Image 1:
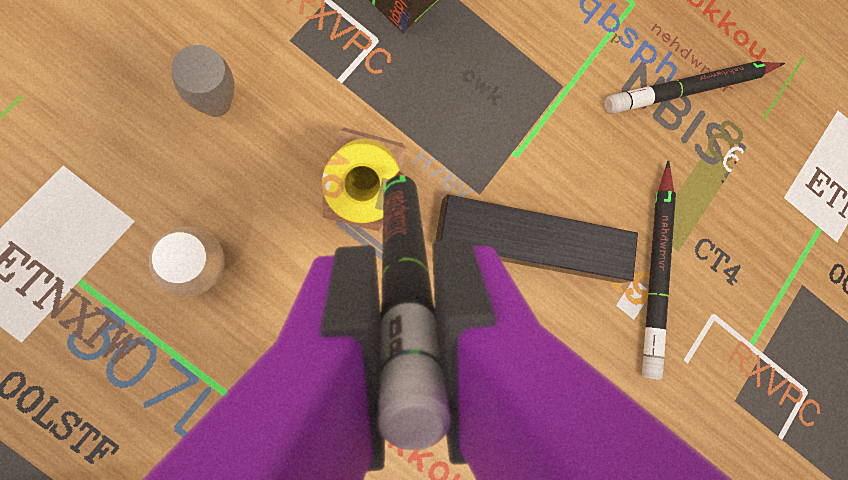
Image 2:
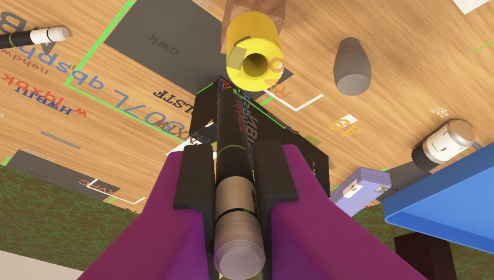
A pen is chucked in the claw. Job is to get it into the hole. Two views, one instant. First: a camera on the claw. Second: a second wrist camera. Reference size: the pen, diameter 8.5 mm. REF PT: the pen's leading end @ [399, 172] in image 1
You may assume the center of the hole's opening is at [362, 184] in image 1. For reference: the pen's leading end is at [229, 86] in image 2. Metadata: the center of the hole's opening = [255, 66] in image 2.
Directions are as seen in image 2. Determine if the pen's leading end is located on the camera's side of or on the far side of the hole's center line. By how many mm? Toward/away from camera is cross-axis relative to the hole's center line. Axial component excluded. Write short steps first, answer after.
Leading end at [229, 86], hole at [255, 66]
Gap along the axis ≈ 9.2 mm
Pushed straight in, it lands at [229, 75]
Its miss has a component of 8.1 px away from the camera
Scale that way ≈ 2.27 px/mm
Offset = 8.1 / 2.27 = 3.6 mm
Answer: far side, 3.6 mm
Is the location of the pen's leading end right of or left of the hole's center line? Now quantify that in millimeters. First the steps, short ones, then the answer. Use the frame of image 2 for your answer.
Leading end at [229, 86], hole at [255, 66]
Gap along the axis ≈ 9.2 mm
Pushed straight in, it lands at [229, 75]
Its miss has a component of 26.7 px left
Scale that way ≈ 2.49 px/mm
Offset = 26.7 / 2.49 = 10.7 mm
Answer: left, 10.7 mm
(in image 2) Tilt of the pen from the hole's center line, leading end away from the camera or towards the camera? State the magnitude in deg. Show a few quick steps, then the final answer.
Leading end at [229, 86]
50 mm back along its center line: [232, 140]
If it were straight, that would be at [228, 171]
The difference has a component of 28.4 px towards the camera
At about 2.83 px/mm, that's 28.4 / 2.83 = 10.0 mm
Its back end leans asin(10.0 / 50) = 12° that way, so its leading end points away from the camera
Answer: away, 12 degrees
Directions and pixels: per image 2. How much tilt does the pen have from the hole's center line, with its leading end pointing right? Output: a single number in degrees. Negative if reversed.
-2
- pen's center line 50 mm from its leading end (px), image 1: [404, 250]
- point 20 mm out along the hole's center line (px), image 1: [360, 193]
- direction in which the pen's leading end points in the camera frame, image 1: [-0.06, -0.41, 0.91]
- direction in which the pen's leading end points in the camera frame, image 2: [-0.06, -0.41, 0.91]
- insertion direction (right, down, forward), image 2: [-0.03, -0.59, 0.81]
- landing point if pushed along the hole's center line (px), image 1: [398, 169]
